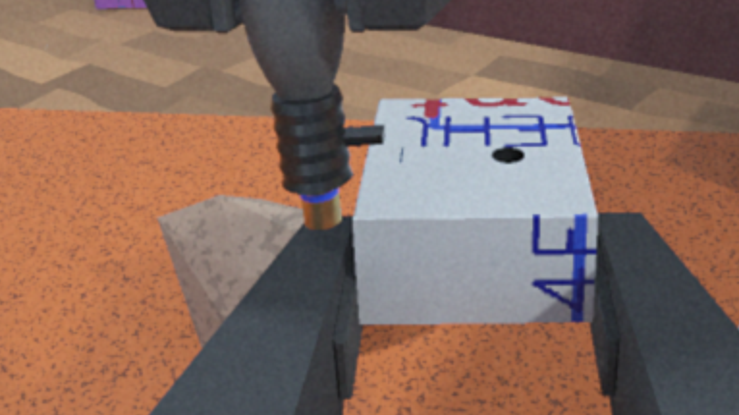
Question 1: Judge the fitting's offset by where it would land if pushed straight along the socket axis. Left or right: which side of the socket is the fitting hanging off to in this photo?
left
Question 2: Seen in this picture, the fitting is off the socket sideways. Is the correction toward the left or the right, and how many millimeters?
Toward the right, 23.4 mm
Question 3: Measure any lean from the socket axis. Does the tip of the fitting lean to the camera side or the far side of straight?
It leans to the camera side, by 5.2°.
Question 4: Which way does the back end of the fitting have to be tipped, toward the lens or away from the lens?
Toward the lens
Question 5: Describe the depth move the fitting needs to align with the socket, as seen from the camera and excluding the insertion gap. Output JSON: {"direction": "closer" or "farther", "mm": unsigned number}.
{"direction": "farther", "mm": 18.3}
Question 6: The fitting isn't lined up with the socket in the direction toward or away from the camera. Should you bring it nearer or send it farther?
Farther
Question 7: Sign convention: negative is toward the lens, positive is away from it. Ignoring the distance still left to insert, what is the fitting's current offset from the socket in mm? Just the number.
-18.3
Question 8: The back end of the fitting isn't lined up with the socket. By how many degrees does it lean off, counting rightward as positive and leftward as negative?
-3.6°
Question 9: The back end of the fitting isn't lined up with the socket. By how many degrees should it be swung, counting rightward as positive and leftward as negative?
+3.6°
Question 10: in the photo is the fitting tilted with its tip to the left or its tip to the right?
right
